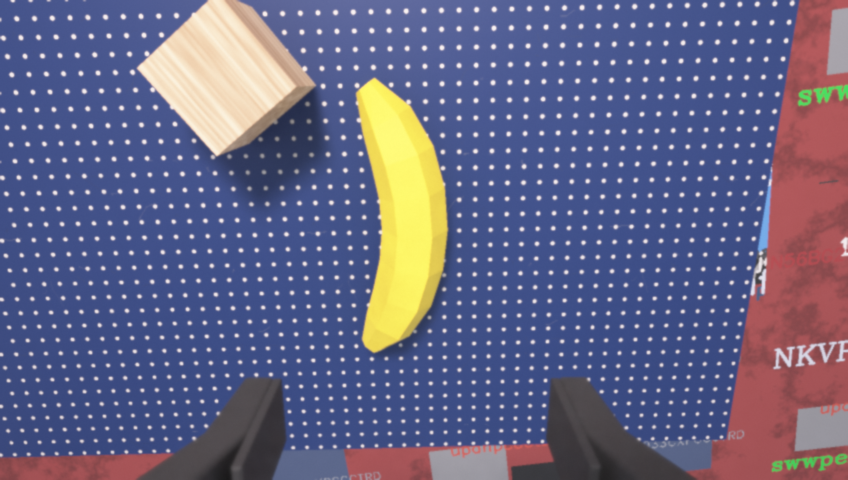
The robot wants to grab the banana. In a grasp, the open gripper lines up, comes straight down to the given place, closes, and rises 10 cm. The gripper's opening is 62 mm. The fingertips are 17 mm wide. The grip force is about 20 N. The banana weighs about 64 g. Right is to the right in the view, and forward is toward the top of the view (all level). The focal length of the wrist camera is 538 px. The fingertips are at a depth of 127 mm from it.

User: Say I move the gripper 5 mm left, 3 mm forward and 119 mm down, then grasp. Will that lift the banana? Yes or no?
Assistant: No

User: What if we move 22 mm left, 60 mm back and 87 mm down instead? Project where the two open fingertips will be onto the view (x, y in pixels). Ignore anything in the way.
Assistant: (291, 410) and (437, 410)

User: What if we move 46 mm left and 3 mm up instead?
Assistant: (80, 418) and (352, 417)
